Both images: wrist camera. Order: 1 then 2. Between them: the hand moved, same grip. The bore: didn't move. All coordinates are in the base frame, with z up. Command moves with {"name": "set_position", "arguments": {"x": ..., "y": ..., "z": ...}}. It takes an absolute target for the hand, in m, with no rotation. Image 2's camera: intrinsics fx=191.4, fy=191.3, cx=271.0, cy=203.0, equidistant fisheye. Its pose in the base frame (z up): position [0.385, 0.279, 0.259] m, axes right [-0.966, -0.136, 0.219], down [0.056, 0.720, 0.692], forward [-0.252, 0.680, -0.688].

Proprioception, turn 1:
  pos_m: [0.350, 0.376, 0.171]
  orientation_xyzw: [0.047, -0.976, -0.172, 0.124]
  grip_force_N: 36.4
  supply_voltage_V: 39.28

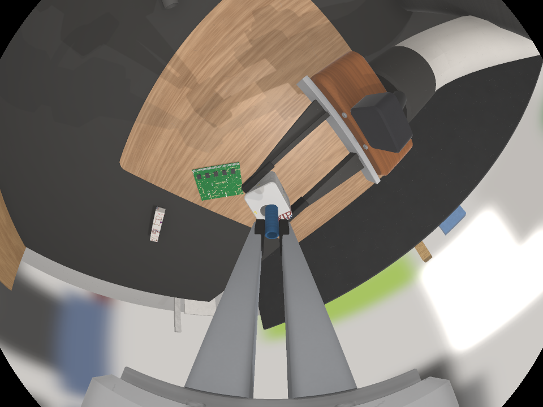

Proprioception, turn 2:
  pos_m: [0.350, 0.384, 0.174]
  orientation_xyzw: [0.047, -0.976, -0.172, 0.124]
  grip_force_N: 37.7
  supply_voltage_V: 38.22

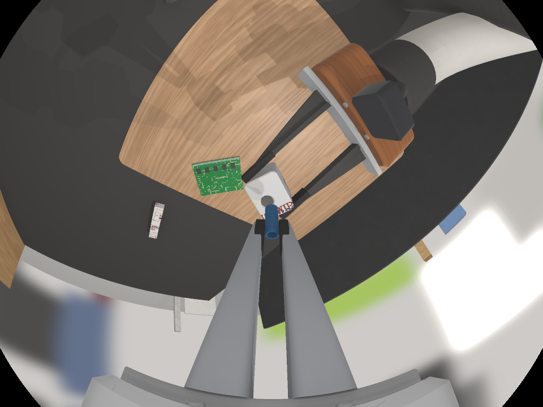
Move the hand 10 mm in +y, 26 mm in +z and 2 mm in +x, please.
{"name": "set_position", "arguments": {"x": 0.352, "y": 0.394, "z": 0.200}}
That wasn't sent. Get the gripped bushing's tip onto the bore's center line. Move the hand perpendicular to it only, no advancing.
{"name": "set_position", "arguments": {"x": 0.354, "y": 0.384, "z": 0.173}}
